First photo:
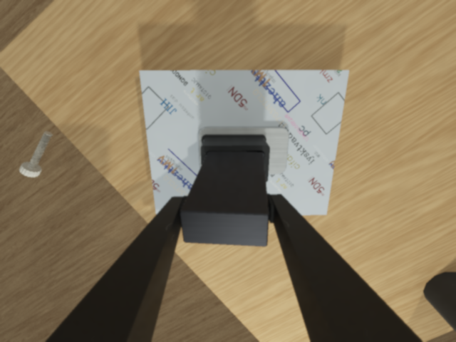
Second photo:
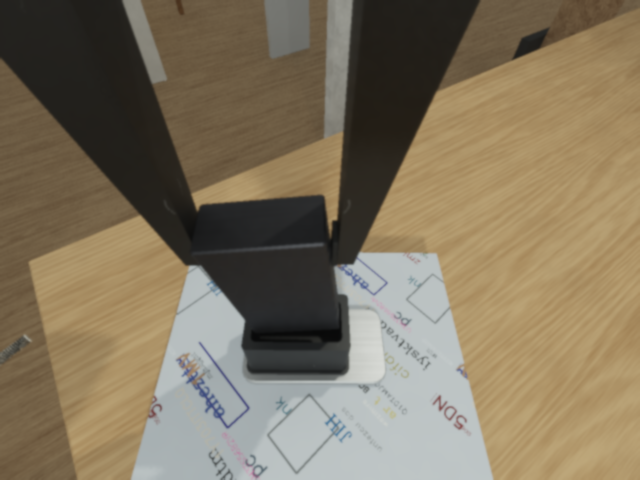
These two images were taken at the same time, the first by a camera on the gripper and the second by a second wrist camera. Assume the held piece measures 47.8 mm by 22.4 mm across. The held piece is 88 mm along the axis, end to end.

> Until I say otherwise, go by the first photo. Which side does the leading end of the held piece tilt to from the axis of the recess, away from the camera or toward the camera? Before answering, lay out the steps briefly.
If it were straight, the held piece would be seen about 19° from end-on
It's seen about 24° from end-on
Its rear end leans 24 - 19 = 5° away from the camera, so its leading end points toward the camera
=> Toward

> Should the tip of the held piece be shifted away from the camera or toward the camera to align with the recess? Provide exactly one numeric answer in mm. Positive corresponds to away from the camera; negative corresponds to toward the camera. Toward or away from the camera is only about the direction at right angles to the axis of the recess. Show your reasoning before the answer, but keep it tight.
The first photo: leading end at x=235, y=163, recess at x=235, y=164
The second photo: leading end at x=296, y=312, recess at x=297, y=320
Let g be the gap along the axis, d the offset away from the first photo's camera, and s the offset to the right in the first photo
s ≈ 0.2 mm
In the first photo it looks -0.7 mm out along the axis: 0.33 g + 0.94 d = -0.7
In the second photo it looks 4.7 mm out along the axis: 0.42 g - 0.91 d + 0.01 s = 4.7
Solving: g = 5.4 mm, d = -2.7 mm
=> 2.7

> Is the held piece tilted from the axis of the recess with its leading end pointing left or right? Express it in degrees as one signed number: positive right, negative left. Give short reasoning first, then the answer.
Leading end at x=235, y=163
50 mm back along its center line: x=230, y=193
If it were straight, that would be at x=238, y=187
The difference has a component of 9.0 px left
At about 1.48 px/mm, that's 9.0 / 1.48 = 6.1 mm
Its rear end leans asin(6.1 / 50) = 7° that way, so its leading end points right
=> 7
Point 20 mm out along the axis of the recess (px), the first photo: x=236, y=172
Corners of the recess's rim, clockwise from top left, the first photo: x=205, y=150, x=264, y=150, x=263, y=178, x=206, y=178
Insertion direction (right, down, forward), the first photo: [-0.01, -0.35, 0.94]
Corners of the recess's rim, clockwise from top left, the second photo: x=255, y=300, x=340, y=300, x=342, y=342, x=249, y=342
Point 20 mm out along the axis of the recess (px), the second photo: x=295, y=304
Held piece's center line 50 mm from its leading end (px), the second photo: x=279, y=271
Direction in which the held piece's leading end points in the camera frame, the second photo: [0.10, 0.53, 0.84]
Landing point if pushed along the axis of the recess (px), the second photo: x=297, y=316
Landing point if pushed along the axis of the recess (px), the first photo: x=235, y=161
